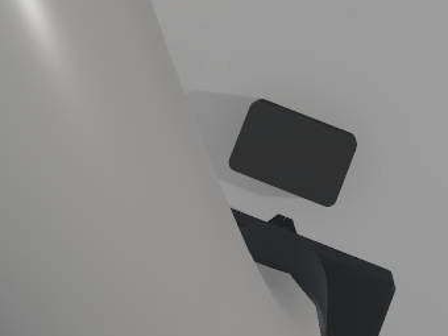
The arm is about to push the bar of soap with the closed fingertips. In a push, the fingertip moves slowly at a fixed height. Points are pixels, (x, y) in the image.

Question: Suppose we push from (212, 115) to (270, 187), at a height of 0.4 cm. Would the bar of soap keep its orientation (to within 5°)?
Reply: No.
